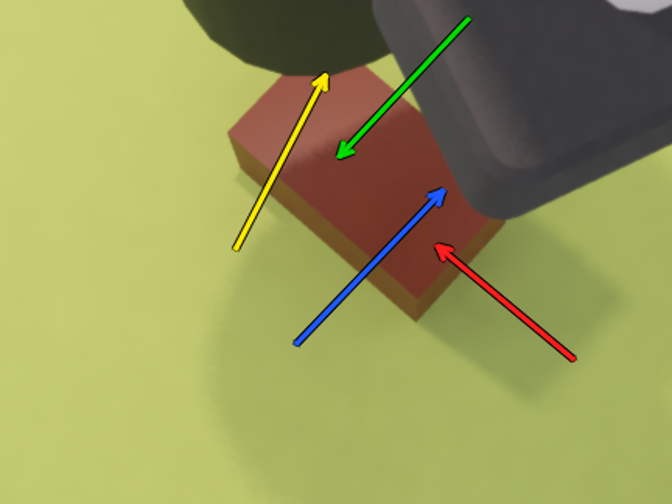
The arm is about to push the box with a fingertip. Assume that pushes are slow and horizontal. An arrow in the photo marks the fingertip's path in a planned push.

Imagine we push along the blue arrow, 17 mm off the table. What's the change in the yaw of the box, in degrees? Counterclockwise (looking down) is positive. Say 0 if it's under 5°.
55
